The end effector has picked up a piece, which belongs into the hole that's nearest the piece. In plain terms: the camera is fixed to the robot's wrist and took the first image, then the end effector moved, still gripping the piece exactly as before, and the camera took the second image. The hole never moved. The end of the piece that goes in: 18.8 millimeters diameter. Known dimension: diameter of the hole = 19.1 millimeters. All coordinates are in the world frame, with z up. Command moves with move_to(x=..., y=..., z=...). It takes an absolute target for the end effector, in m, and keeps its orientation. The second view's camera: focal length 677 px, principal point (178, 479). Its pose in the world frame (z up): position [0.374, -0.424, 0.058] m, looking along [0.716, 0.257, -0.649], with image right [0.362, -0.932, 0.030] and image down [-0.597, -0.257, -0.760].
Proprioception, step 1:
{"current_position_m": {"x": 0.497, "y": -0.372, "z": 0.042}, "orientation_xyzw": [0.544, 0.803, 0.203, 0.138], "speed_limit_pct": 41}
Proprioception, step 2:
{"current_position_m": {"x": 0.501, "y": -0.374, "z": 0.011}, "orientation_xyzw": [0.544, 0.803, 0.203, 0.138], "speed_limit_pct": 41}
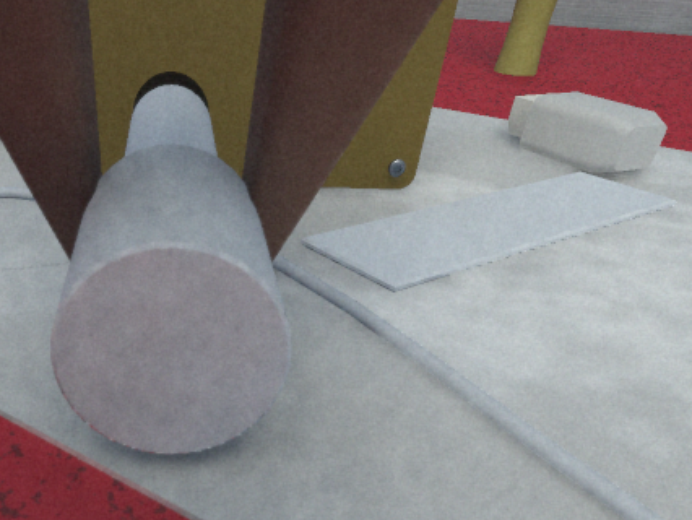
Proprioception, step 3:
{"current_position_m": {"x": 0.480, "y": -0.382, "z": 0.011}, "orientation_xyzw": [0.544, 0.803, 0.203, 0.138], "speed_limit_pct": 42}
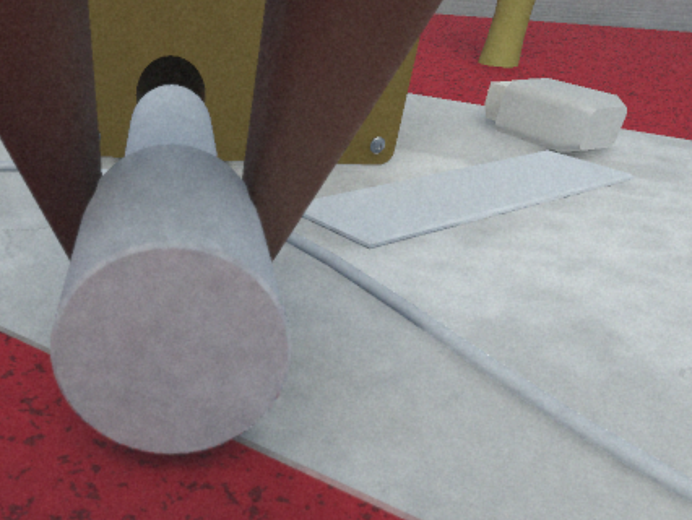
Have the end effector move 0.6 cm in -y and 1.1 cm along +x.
move_to(x=0.491, y=-0.388, z=0.011)
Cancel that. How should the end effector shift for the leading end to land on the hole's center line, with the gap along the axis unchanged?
move_to(x=0.480, y=-0.382, z=0.011)
